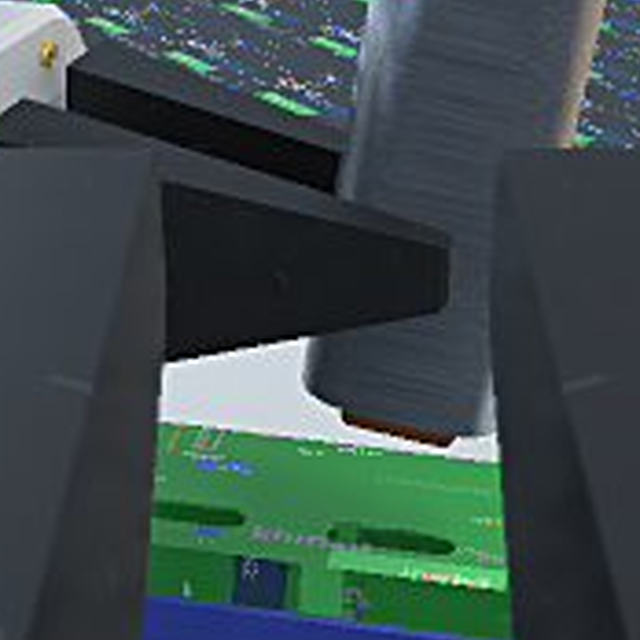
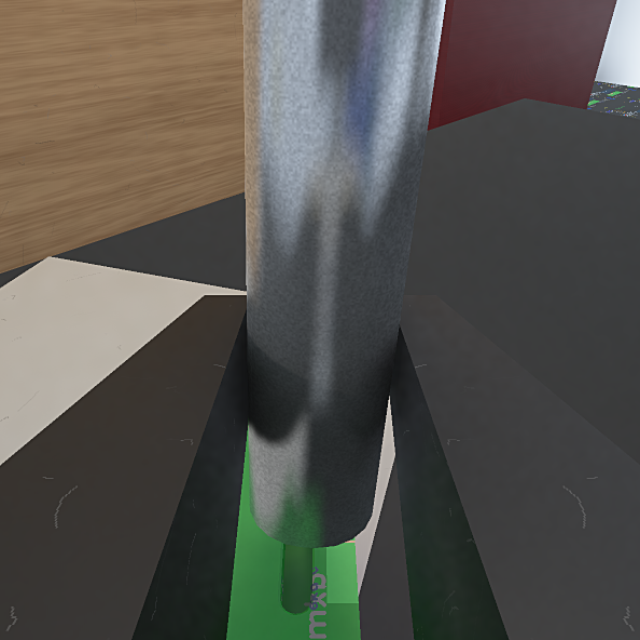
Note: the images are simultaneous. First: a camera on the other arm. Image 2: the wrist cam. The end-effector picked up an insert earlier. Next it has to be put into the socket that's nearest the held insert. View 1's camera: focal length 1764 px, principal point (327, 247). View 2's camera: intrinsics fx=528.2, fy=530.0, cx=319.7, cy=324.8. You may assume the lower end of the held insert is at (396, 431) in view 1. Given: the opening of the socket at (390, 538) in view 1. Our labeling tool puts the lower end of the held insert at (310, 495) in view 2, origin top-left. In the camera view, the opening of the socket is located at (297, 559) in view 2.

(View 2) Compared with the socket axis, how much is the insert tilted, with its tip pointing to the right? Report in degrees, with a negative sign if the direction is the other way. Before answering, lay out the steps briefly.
Tip at (310, 495)
50 mm back along its center line: (326, 227)
If it were straight, that would be at (305, 246)
The difference has a component of 23.7 px to the right
At about 7.66 px/mm, that's 23.7 / 7.66 = 3.1 mm
Its rear end leans asin(3.1 / 50) = 4° that way, so its tip points to the left
Answer: -4
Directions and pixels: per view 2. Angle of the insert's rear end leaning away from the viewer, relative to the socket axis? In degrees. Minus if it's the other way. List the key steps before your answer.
Tip at (310, 495)
50 mm back along its center line: (326, 227)
If it were straight, that would be at (305, 246)
The difference has a component of 21.6 px away from the viewer
At about 3.46 px/mm, that's 21.6 / 3.46 = 6.2 mm
Its rear end leans asin(6.2 / 50) = 7° that way, so its tip points toward the viewer
Answer: 7
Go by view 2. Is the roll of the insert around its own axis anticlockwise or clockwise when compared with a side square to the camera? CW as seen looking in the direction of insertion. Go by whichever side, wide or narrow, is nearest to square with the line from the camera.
Anticlockwise
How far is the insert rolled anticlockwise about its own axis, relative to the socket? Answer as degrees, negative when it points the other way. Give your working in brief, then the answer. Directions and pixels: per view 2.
Across its tip, its midline runs from (299, 495) to (320, 496)
Matched to the socket, that would run from (299, 495) to (320, 496)
So it's rolled about 0°
Answer: 0
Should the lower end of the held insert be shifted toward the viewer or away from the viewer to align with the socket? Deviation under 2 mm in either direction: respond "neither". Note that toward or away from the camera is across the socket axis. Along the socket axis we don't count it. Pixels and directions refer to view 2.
neither
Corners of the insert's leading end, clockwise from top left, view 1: (344, 413), (451, 438), (448, 449), (340, 424)
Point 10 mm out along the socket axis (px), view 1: (394, 483)
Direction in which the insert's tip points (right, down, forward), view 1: [-0.17, 0.90, 0.40]
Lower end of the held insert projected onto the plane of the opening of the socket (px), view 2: (311, 559)
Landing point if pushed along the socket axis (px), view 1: (388, 546)
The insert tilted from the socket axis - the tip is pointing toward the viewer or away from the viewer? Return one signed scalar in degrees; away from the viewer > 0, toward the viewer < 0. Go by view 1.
4
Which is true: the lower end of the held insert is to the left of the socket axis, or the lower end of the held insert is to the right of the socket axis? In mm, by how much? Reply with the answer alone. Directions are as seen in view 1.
Left, 0.3 mm
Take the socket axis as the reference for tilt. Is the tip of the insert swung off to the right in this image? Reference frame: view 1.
No.
